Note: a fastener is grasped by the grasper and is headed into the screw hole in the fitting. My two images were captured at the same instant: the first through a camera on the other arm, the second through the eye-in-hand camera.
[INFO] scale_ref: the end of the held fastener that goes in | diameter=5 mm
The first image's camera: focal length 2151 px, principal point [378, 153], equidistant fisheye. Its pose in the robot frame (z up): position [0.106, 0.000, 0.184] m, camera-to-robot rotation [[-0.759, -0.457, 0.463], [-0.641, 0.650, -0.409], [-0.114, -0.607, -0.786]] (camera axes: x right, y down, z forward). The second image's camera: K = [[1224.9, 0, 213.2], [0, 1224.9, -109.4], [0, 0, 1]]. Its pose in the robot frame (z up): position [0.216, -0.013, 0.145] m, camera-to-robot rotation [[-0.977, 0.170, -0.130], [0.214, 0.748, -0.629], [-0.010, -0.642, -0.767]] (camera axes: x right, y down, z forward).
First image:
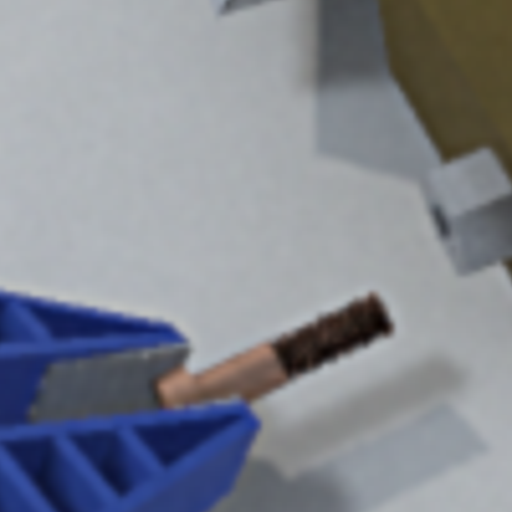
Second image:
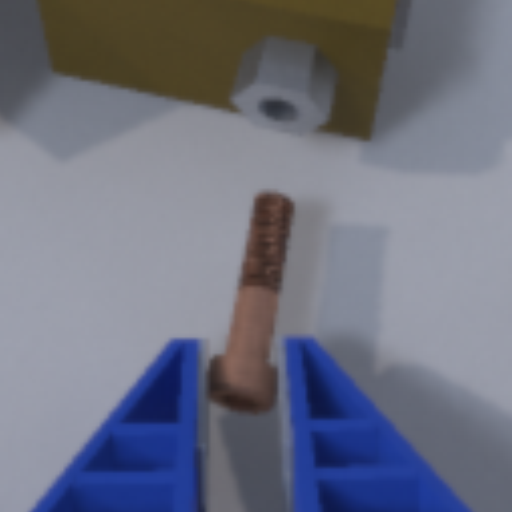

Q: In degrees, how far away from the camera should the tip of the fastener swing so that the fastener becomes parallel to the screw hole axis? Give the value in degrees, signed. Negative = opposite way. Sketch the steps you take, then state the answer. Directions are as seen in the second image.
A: Tip at [274, 200]
20 mm back along its center line: [245, 367]
If it were straight, that would be at [235, 366]
The difference has a component of 0.7 px nearer to the camera
At about 3.07 px/mm, that's 0.7 / 3.07 = 0.2 mm
Its tail end leans asin(0.2 / 20) = 1° that way, so its tip points further from the camera
So: -1

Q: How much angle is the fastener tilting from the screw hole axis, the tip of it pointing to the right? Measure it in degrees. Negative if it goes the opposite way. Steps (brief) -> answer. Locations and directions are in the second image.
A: Tip at [274, 200]
20 mm back along its center line: [245, 367]
If it were straight, that would be at [235, 366]
The difference has a component of 9.4 px to the right
At about 9.25 px/mm, that's 9.4 / 9.25 = 1.0 mm
Its tail end leans asin(1.0 / 20) = 3° that way, so its tip points to the left
So: -3

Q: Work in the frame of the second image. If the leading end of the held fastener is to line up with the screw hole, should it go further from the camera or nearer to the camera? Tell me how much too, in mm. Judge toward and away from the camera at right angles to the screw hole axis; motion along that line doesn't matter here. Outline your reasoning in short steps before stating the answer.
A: The second image: tip at [274, 200], screw hole at [278, 110]
The first image: tip at [384, 312], screw hole at [443, 226]
Let g be the gap along the axis, d the offset away from the second image's camera, and s the offset to the right in the second image
s ≈ 2.0 mm
In the second image it looks 10.4 mm out along the axis: 0.87 g + 0.49 d = 10.4
In the first image it looks 5.5 mm across the axis (down is positive): 0.5 d + 0.87 s = 5.5
Solving: g = 7.7 mm, d = 7.5 mm
So: 7.5 mm nearer
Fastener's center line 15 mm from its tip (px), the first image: [246, 377]
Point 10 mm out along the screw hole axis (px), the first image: [348, 267]
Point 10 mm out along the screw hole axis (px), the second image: [260, 185]
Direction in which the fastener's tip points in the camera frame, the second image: [0.19, -0.75, 0.63]
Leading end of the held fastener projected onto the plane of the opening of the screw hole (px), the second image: [288, 143]
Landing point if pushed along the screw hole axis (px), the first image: [455, 281]
